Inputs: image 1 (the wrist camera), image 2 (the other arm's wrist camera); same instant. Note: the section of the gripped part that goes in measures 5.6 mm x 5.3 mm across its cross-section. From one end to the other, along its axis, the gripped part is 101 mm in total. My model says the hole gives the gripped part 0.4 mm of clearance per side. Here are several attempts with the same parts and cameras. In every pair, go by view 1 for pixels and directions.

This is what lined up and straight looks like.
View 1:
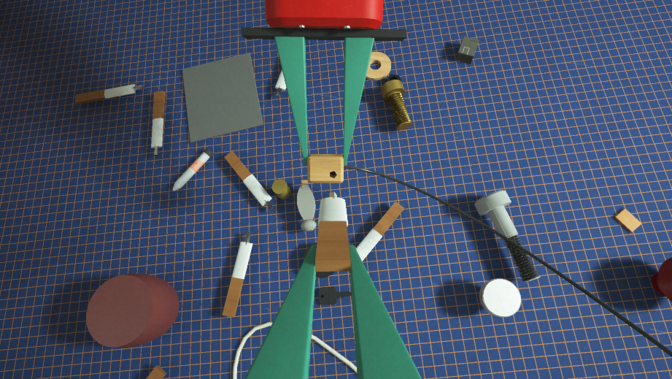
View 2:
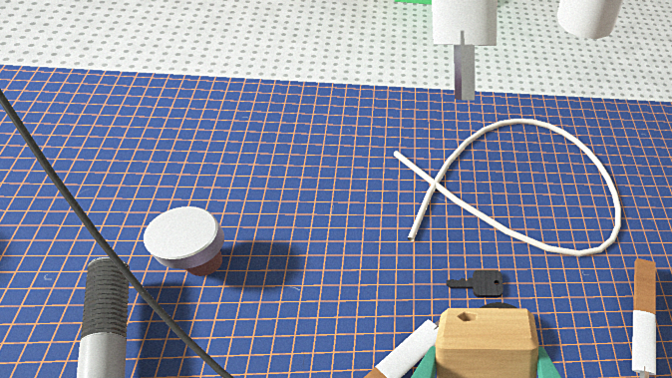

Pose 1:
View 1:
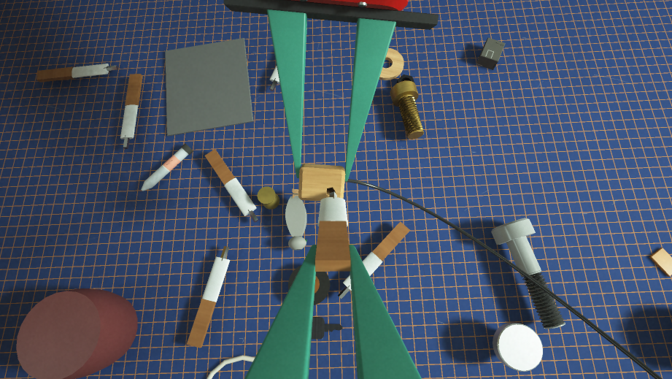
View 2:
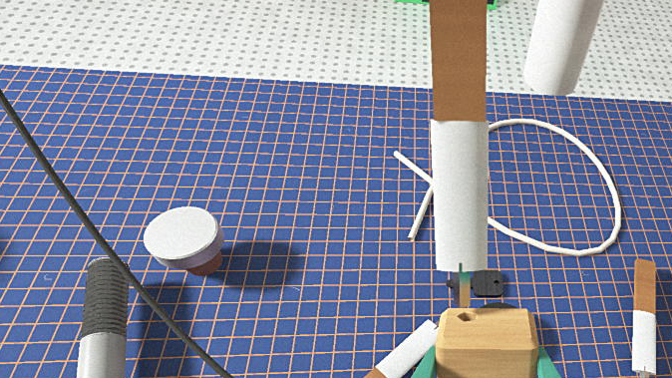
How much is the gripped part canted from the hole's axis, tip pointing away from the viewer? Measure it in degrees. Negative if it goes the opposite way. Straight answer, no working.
0

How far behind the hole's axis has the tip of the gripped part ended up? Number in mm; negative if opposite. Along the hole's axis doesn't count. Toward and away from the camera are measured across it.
2
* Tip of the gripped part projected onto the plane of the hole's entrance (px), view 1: (332, 194)
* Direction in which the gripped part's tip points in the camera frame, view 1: [-0.03, -0.30, 0.95]
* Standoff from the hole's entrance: 4 mm
